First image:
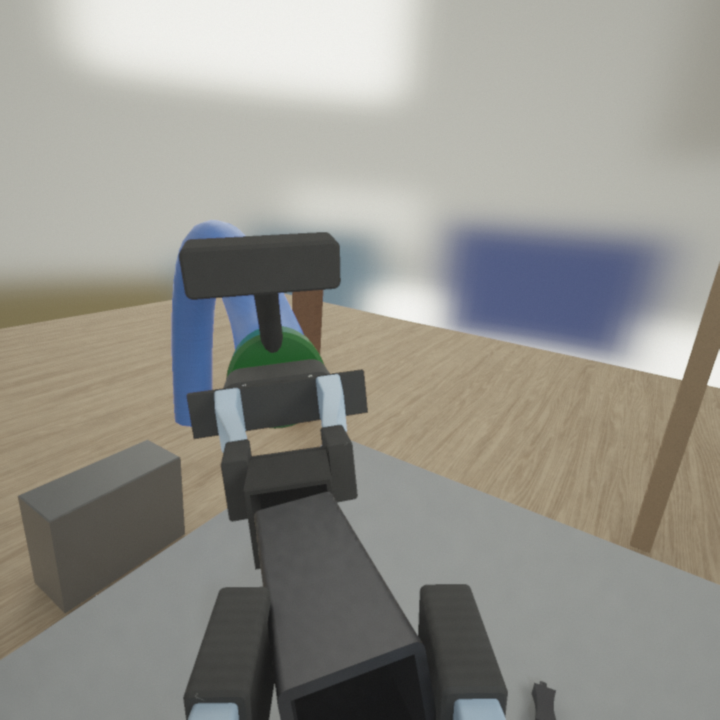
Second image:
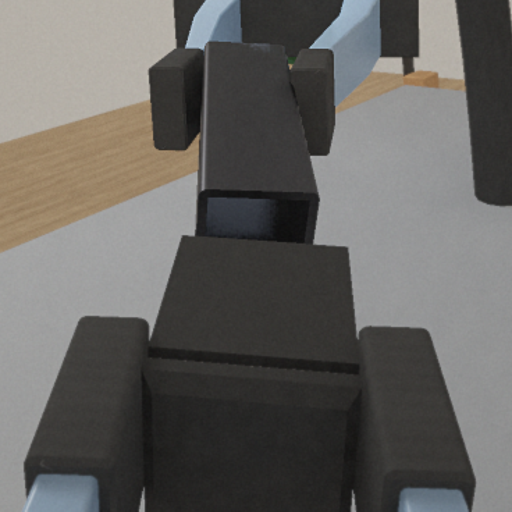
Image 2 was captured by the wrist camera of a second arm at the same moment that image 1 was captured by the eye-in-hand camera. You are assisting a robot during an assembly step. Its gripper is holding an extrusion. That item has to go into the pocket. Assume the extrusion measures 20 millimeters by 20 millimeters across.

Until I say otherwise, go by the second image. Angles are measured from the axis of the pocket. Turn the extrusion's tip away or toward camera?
toward
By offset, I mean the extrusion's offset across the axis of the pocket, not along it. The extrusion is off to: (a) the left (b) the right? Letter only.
a
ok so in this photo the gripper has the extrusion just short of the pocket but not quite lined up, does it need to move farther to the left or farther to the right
farther to the right
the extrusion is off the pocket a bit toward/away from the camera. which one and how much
toward, 3 mm
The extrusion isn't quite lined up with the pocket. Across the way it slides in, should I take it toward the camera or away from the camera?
away
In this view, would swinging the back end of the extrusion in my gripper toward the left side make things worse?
Yes
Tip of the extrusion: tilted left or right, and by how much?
Right by 8°
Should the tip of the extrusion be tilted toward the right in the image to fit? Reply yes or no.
no
